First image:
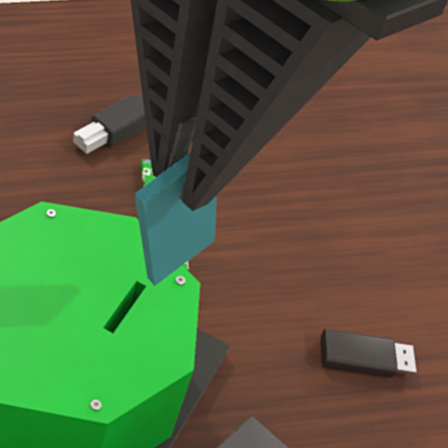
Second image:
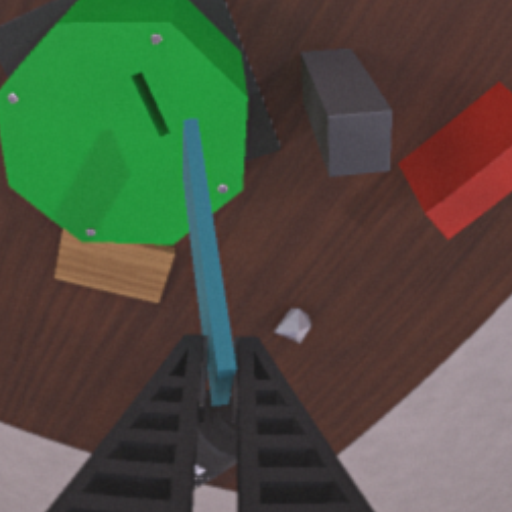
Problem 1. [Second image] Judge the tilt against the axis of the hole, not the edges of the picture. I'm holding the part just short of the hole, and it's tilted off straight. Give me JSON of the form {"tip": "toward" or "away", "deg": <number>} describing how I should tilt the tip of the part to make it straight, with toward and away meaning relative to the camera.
{"tip": "away", "deg": 19}
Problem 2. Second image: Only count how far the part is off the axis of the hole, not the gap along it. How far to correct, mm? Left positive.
15.5 mm
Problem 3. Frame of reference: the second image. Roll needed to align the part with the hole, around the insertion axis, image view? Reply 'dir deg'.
ccw 22
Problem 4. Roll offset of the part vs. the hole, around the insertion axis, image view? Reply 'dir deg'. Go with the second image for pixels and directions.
cw 22
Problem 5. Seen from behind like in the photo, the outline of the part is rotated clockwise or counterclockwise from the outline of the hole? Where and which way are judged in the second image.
clockwise
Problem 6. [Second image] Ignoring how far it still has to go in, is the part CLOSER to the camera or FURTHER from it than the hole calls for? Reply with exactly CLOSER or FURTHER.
CLOSER
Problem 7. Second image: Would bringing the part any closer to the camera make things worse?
Yes
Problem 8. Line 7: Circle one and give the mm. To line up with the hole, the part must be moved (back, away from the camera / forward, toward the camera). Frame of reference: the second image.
Back, away from the camera, 7.7 mm
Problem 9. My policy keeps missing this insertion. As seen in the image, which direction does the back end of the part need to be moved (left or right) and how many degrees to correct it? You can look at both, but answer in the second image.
Left, 10 degrees
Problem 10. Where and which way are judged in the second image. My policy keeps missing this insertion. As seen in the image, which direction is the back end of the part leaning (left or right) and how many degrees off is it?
Right, 10 degrees
